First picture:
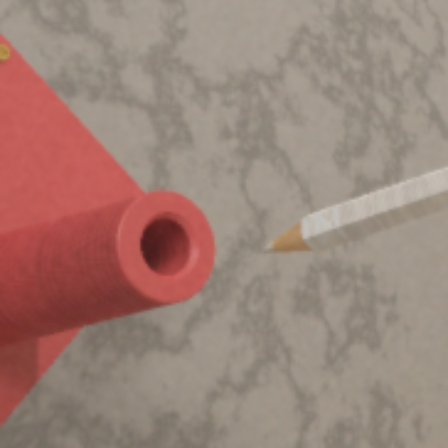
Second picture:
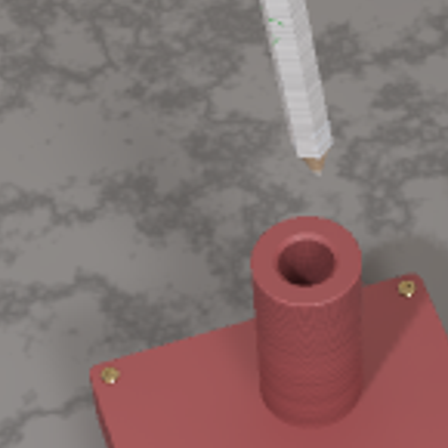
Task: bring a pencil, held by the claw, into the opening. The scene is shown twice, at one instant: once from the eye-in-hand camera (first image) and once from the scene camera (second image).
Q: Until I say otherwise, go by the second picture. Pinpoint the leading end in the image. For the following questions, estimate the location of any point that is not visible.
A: (318, 174)

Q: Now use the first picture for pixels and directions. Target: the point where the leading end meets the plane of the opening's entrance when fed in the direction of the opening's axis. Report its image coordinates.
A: (170, 274)

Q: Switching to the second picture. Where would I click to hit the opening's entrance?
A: (306, 259)

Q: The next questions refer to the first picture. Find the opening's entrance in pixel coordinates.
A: (170, 245)

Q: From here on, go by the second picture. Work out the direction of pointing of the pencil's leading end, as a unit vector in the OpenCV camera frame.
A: [0.18, 0.44, 0.88]

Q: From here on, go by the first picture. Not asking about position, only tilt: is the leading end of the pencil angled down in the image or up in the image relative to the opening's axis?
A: Down

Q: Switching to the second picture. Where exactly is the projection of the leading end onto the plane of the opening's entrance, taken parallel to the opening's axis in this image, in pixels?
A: (320, 240)

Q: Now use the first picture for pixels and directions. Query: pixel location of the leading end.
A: (264, 250)

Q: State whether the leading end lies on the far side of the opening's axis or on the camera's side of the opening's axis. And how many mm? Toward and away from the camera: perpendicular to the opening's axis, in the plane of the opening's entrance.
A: 1.9 mm to the camera's side

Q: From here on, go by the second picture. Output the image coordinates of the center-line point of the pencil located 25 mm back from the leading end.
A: (305, 113)

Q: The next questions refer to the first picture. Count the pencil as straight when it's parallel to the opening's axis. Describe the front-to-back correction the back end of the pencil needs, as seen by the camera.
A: Leaning toward the camera

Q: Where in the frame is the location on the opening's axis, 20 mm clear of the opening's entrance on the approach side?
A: (239, 227)

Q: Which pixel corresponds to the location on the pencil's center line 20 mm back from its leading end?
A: (339, 224)

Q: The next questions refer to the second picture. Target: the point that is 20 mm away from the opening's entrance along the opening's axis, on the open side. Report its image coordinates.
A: (304, 212)

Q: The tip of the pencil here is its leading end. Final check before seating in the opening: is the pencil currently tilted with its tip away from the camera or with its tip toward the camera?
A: It is tilted with its tip 2° away from the camera.

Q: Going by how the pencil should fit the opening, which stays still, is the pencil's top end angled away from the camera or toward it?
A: The top end is angled 2 degrees toward the camera.
